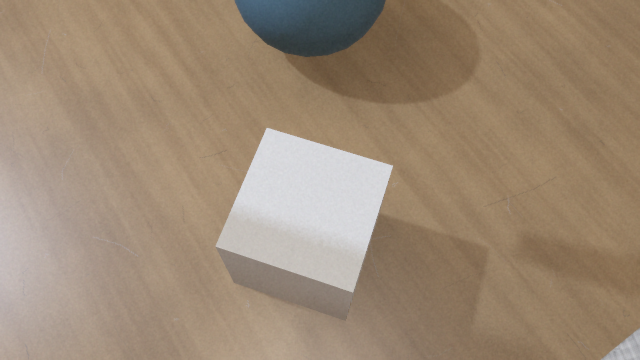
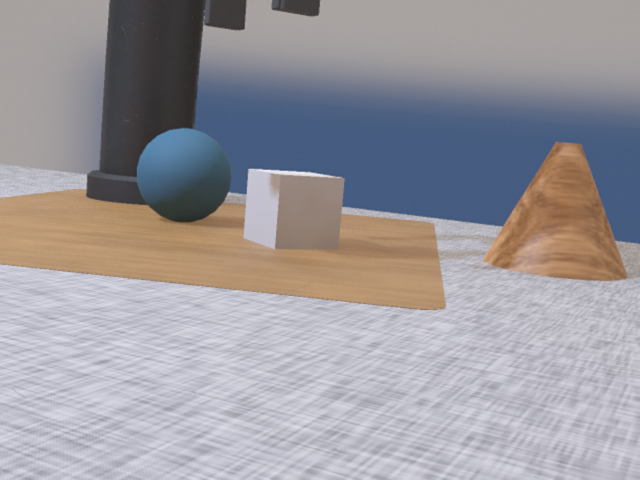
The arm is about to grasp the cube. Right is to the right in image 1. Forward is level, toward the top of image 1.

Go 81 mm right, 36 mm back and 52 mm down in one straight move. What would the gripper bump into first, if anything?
Nothing
